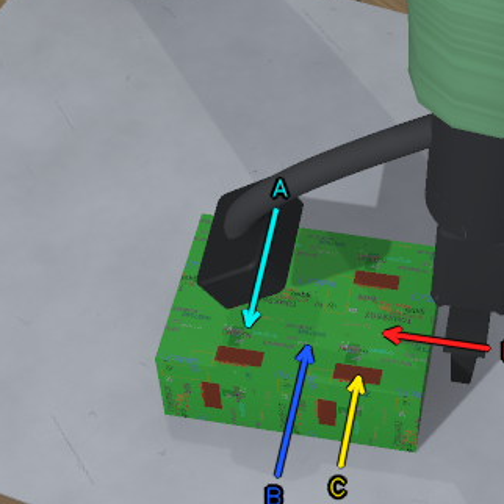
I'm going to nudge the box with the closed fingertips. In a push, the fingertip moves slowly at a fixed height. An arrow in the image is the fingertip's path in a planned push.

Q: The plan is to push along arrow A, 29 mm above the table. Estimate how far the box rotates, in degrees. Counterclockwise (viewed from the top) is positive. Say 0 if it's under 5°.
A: 30
